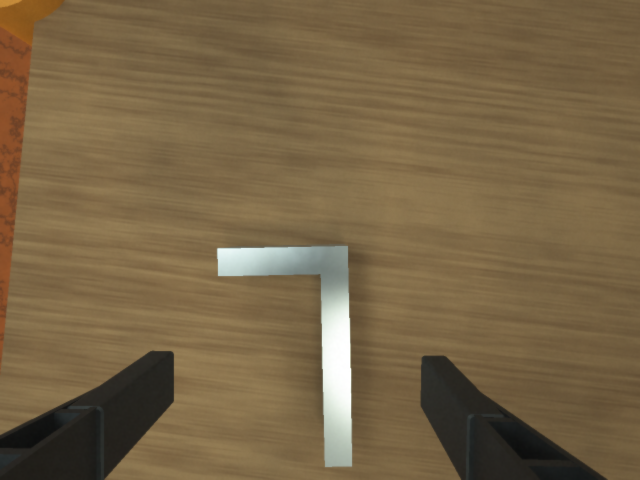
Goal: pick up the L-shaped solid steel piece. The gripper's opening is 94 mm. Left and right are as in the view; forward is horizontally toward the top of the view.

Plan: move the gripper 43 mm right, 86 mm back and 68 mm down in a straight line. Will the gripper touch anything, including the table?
No
